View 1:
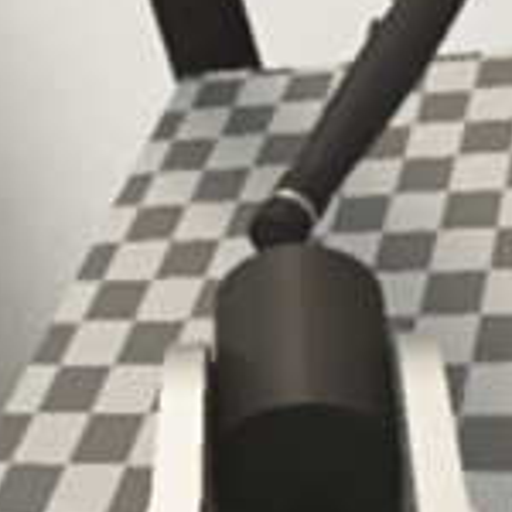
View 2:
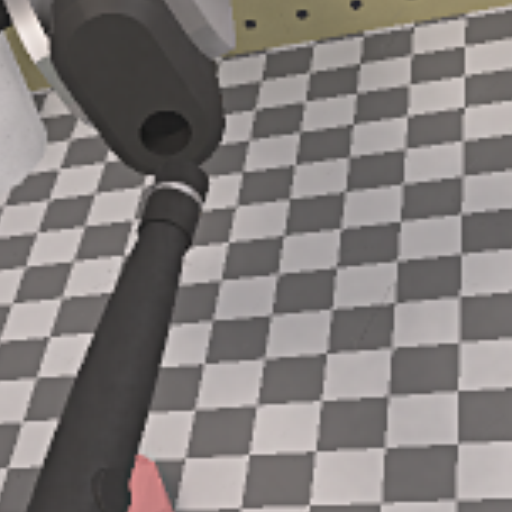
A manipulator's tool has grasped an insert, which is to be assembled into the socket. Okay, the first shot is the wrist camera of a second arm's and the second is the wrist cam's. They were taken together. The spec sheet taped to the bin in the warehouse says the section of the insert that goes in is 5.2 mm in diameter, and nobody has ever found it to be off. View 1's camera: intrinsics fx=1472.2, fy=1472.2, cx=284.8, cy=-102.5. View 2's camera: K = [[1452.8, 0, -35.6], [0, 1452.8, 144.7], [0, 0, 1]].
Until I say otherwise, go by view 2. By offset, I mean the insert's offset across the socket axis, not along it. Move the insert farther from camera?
Yes

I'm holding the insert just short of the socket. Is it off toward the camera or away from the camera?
It's off toward the camera.

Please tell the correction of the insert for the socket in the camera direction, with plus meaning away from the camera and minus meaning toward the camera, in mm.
+2.2 mm

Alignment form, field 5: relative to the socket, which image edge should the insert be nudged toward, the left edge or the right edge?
Left edge

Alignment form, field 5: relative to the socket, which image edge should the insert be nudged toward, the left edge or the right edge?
Left edge

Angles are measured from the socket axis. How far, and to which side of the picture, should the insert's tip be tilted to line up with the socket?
18° to the left

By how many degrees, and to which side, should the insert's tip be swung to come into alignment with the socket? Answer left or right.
18 degrees, left

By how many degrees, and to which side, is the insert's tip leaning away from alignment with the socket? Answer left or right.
18 degrees, right

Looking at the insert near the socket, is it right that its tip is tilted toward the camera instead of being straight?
Yes

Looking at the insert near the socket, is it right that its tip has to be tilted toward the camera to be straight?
No
